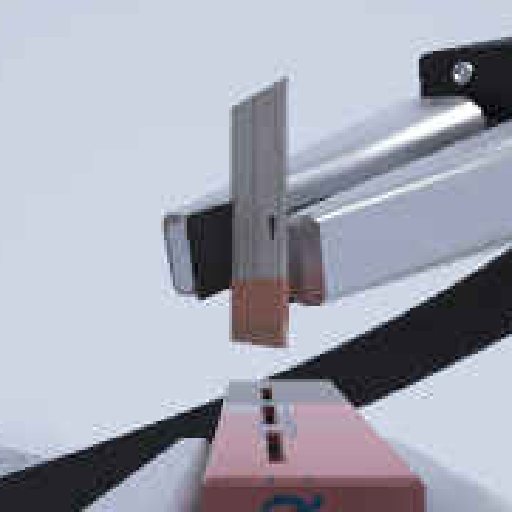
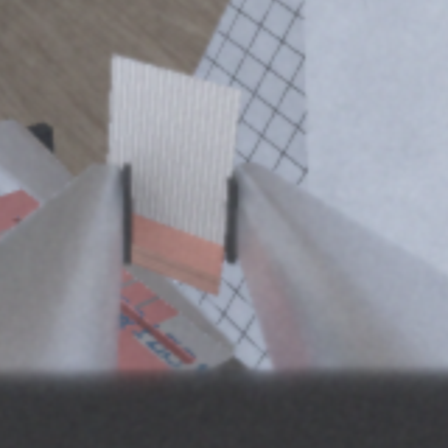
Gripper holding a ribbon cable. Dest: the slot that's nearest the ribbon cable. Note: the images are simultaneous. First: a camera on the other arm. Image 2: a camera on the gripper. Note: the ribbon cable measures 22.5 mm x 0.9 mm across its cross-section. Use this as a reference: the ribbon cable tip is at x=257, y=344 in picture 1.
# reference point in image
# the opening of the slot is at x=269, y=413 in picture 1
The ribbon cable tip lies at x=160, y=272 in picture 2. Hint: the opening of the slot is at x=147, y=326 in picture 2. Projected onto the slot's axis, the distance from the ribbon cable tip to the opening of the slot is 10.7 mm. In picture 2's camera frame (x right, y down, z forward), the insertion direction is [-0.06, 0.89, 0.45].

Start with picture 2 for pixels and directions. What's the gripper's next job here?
Turn the ribbon cable 20 degrees clockwise, as seen from its rear end. Shift the ribbon cable 1 mm left and 1 mm to the near side. Then push it straight in.

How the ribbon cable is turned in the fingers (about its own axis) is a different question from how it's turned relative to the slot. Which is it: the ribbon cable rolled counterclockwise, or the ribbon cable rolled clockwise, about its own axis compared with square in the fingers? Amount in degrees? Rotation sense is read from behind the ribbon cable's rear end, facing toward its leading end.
Clockwise, 31 degrees
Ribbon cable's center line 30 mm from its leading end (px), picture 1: x=257, y=144
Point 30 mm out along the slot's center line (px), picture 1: x=270, y=217
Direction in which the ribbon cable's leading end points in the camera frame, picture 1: [0.00, 0.99, 0.13]
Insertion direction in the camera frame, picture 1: [0.00, 0.99, 0.13]
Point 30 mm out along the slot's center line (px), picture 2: x=158, y=177
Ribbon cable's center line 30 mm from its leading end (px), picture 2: x=172, y=115
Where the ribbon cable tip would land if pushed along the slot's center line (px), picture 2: x=156, y=322
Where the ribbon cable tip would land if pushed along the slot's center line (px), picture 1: x=256, y=413

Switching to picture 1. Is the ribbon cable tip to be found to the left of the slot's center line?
Yes

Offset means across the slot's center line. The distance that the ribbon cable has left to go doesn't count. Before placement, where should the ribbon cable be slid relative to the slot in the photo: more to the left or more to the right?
It should be slid more to the right.
